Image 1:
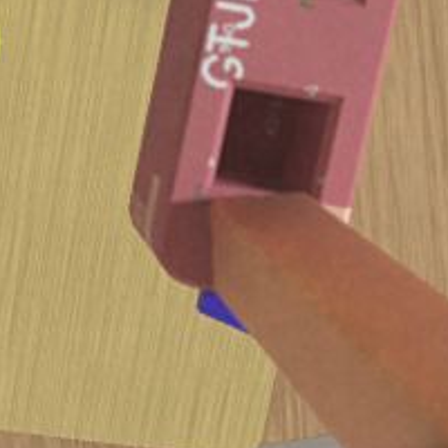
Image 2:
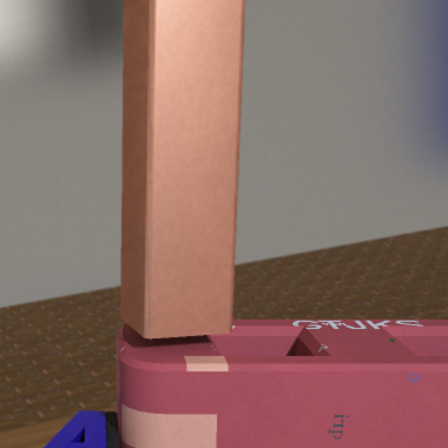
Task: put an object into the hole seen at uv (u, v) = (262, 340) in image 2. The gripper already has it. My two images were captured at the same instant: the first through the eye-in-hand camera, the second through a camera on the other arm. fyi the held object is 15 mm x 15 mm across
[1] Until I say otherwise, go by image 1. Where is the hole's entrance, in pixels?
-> (273, 144)

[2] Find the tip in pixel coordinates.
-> (261, 243)

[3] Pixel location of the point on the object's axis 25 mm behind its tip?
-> (299, 279)

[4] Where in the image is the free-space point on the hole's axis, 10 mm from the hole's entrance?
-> (288, 154)

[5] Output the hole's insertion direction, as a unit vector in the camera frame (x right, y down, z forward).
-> [0.01, -0.22, 0.98]

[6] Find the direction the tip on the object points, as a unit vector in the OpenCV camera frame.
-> [0.01, -0.22, 0.98]

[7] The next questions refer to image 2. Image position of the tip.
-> (174, 324)

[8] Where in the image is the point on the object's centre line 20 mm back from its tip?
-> (177, 204)

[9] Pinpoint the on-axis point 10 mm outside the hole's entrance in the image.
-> (265, 282)

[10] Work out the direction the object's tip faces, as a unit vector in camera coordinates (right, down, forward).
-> [0.00, 0.97, 0.24]

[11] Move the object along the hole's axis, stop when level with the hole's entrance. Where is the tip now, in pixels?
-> (174, 341)

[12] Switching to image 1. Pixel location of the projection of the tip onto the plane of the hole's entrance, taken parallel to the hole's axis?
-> (257, 239)

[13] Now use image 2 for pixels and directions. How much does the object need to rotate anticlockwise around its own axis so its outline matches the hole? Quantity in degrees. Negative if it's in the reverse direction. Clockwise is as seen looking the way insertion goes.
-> -14

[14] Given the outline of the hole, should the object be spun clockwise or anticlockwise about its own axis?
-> Clockwise

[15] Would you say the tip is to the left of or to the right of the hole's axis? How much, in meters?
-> Left, 0.0147 m

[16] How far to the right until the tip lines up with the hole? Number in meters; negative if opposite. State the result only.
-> 0.0147

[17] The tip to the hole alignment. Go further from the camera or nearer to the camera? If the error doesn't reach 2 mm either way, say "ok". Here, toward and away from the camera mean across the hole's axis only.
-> Further

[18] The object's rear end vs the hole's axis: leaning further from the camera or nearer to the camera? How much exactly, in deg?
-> 0 deg

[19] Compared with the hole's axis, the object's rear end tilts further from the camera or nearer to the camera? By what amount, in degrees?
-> 0 deg
